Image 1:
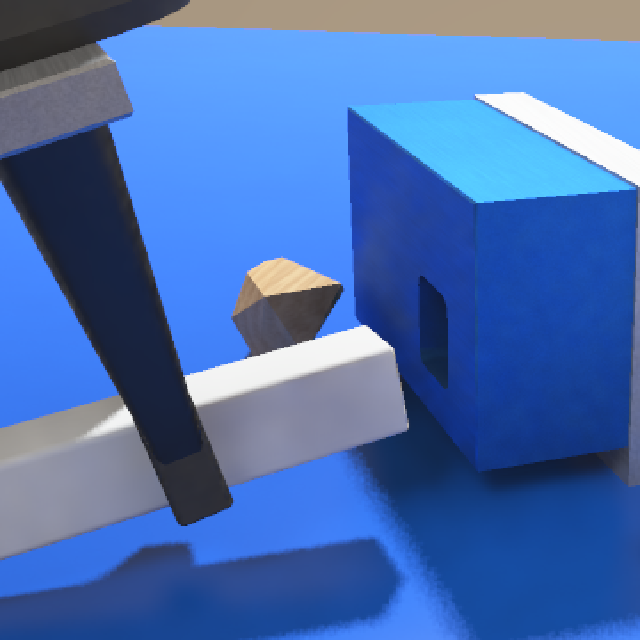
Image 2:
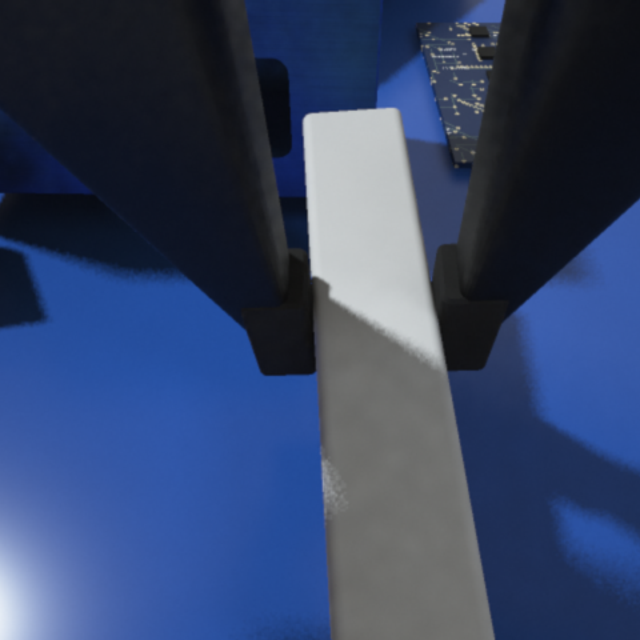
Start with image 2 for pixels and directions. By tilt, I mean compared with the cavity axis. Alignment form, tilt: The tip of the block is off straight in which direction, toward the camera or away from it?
The tip is off straight by 8° toward the camera.
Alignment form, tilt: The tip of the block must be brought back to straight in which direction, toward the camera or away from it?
The tip must be brought back 8° away from the camera.
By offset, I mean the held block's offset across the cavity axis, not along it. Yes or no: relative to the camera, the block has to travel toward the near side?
No
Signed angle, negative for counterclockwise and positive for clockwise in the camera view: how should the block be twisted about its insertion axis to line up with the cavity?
3°
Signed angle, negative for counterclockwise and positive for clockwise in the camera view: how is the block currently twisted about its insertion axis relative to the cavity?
-3°
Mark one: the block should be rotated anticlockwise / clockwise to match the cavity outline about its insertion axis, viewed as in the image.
clockwise
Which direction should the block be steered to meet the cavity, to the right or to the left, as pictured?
It should be steered to the left.
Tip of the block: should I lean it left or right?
Right.
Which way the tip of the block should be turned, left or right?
It should be turned to the right.
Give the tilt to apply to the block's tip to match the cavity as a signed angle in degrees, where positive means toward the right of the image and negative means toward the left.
+5°
